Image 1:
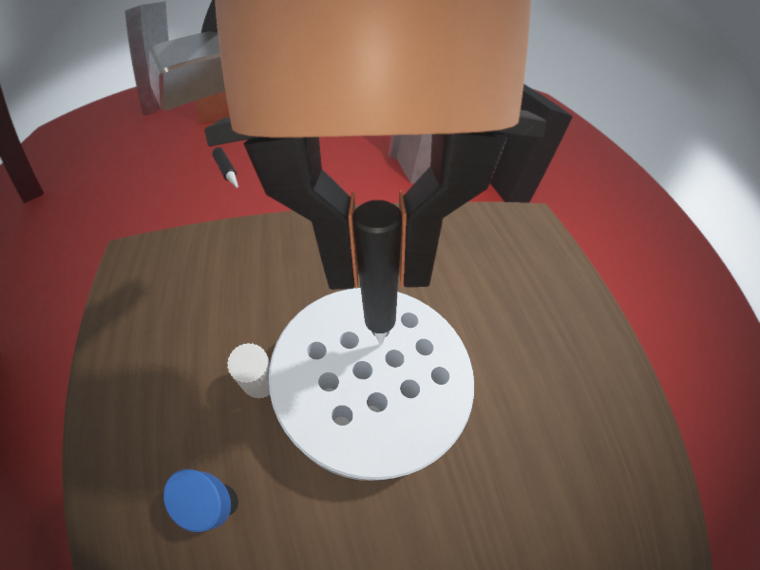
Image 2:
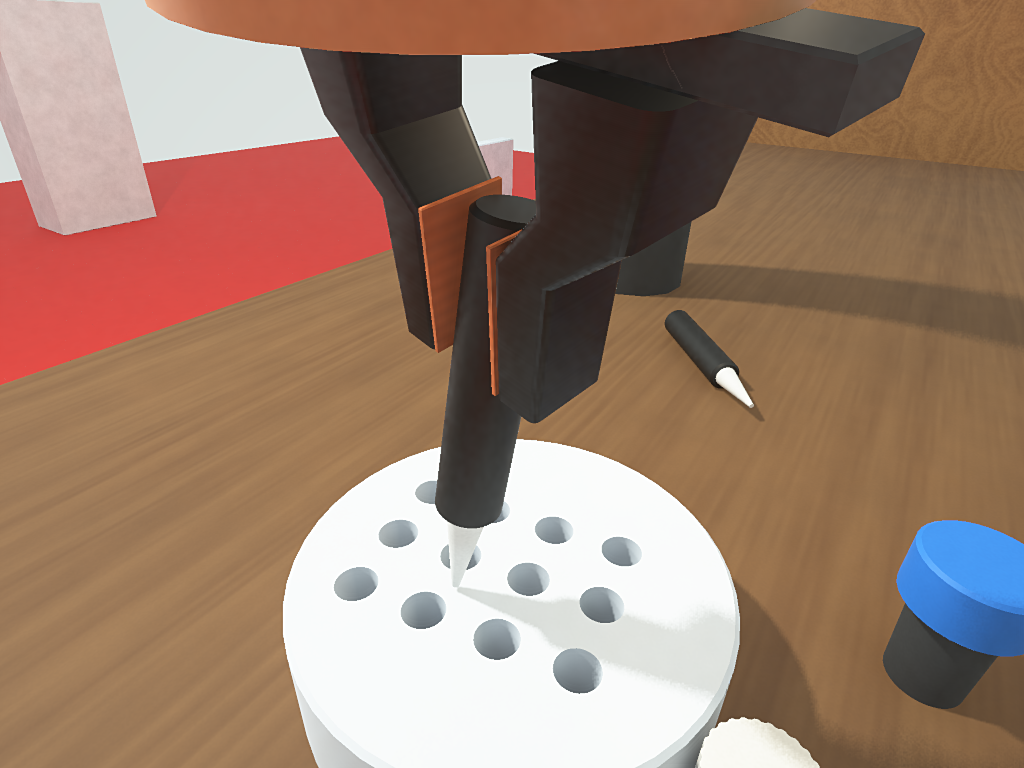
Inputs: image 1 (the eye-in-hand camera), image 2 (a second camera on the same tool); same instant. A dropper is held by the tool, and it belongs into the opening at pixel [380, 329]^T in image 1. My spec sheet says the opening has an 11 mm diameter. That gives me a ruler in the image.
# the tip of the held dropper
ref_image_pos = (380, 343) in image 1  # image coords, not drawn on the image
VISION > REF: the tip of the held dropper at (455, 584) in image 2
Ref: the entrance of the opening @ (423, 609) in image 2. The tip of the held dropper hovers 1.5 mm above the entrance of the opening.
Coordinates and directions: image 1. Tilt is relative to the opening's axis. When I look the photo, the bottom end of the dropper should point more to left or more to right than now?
left

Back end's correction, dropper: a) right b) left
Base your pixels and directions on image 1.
a

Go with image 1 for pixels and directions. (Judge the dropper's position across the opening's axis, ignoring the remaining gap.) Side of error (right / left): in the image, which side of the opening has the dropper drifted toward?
Right

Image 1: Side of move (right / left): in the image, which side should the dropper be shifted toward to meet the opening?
Left

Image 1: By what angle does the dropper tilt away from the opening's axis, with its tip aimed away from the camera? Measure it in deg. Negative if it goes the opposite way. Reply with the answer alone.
4.4

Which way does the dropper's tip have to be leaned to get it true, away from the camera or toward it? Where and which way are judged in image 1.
Toward

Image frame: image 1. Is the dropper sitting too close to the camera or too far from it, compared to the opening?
Too close

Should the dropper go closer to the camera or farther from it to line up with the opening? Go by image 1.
Farther
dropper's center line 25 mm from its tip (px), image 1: (380, 323)
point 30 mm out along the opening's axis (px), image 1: (388, 301)
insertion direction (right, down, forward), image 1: [-0.14, 0.59, 0.79]
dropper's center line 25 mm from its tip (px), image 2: (466, 514)
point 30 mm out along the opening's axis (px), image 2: (417, 515)
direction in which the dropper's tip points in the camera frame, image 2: [-0.15, 0.82, 0.56]
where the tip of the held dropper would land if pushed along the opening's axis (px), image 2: (455, 588)
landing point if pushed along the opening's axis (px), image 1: (380, 345)

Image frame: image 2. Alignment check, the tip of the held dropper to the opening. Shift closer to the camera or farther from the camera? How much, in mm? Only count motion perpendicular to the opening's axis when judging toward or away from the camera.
5.6 mm closer

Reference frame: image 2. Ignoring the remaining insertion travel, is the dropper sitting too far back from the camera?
Yes.
